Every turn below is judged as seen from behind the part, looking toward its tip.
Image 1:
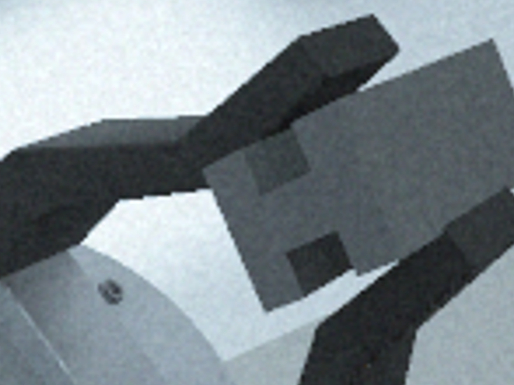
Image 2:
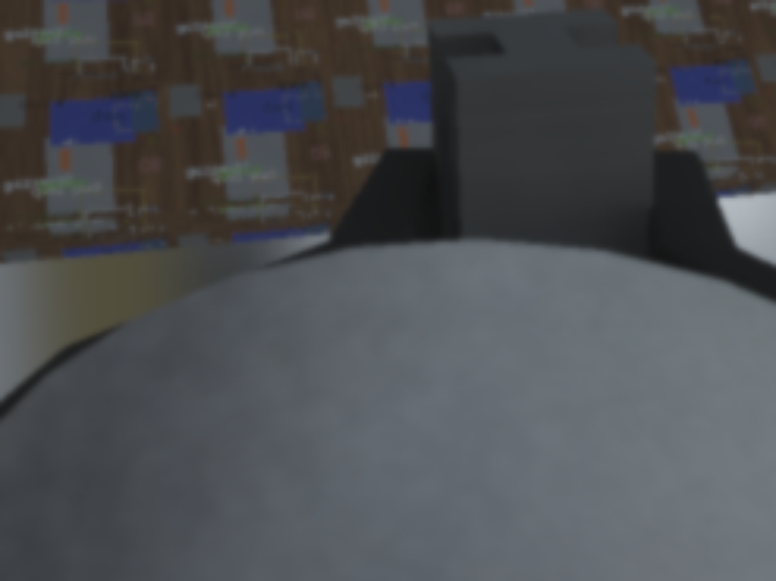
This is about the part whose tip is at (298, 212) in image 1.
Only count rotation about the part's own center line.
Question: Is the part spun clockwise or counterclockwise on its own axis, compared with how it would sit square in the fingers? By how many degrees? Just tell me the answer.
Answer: Counterclockwise, 15°
